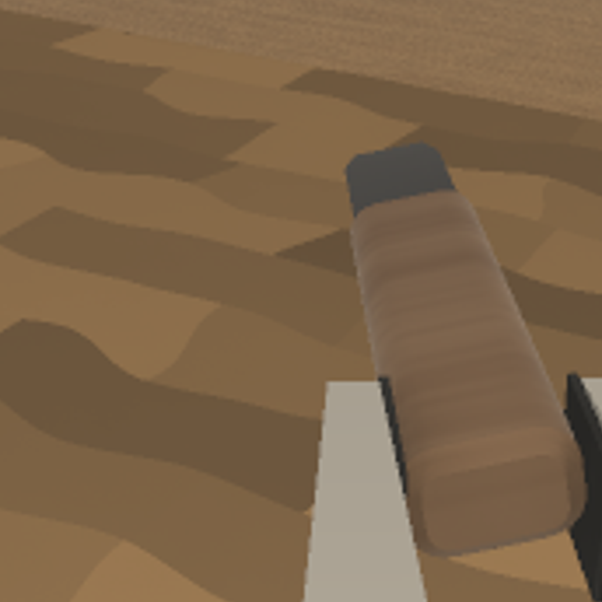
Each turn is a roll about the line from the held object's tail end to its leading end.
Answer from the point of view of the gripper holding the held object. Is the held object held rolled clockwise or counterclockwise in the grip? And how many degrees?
counterclockwise, 12°
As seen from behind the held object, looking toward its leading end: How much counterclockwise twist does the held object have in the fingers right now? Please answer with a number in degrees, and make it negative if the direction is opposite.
12
